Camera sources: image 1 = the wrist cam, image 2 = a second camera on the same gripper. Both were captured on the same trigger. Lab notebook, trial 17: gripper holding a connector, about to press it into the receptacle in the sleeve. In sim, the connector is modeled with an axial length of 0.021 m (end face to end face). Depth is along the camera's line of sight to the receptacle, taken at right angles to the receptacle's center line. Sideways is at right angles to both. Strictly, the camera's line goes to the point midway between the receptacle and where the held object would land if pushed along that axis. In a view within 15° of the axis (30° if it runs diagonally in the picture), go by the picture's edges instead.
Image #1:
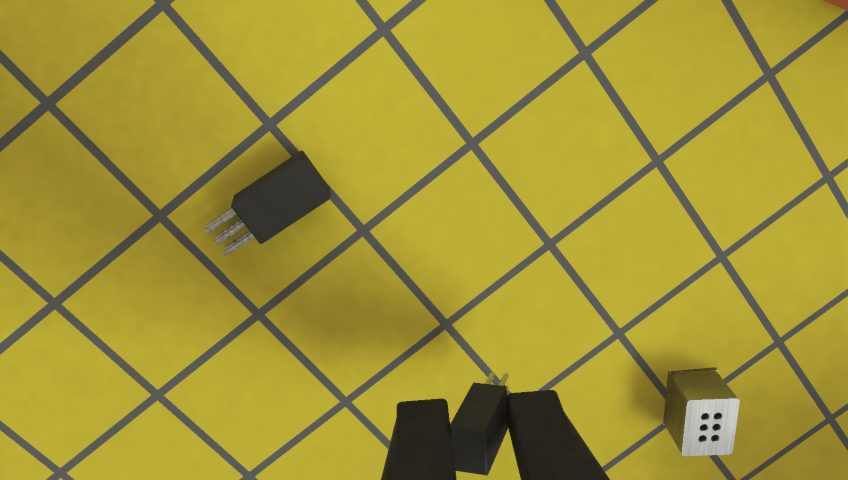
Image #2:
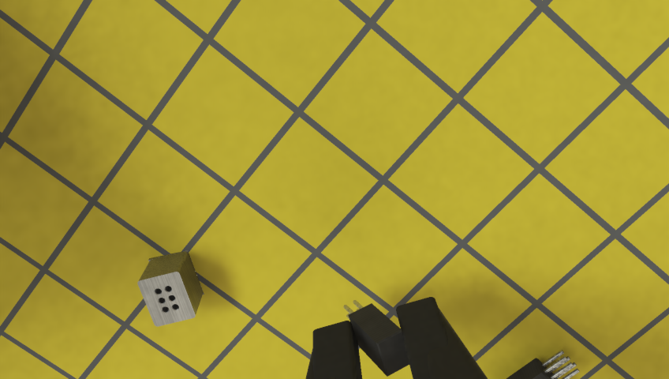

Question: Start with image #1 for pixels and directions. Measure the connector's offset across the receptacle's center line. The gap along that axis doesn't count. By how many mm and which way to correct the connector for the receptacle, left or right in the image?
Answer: 32.9 mm right

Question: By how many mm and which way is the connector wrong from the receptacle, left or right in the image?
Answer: 32.9 mm left

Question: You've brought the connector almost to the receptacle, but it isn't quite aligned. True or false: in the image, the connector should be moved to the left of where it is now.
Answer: False

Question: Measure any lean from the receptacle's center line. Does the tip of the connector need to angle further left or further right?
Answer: Further left

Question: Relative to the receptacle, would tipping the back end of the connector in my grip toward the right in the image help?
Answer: Yes

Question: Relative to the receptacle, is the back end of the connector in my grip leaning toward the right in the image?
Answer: No

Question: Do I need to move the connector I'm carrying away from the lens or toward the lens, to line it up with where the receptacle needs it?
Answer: I need to move it away from the lens.

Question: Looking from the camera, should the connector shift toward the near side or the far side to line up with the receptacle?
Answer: Far side
